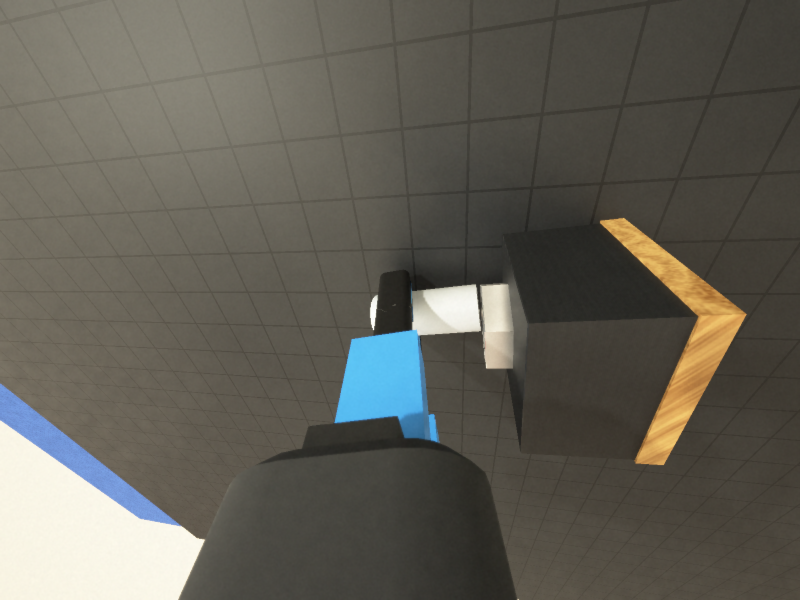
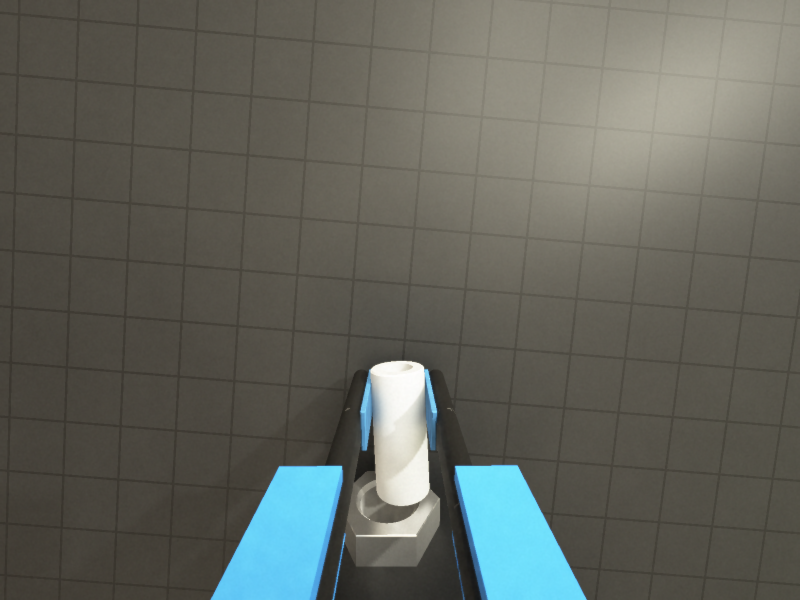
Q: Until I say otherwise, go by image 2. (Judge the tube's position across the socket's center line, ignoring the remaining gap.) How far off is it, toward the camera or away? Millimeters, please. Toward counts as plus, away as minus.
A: -5.7 mm
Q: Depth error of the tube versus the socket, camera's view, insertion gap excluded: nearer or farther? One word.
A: farther
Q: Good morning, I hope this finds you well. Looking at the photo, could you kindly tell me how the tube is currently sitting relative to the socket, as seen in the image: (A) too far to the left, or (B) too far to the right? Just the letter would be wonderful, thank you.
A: B
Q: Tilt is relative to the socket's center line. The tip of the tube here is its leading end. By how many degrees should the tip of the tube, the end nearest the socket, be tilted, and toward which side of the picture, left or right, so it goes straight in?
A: 3° to the left
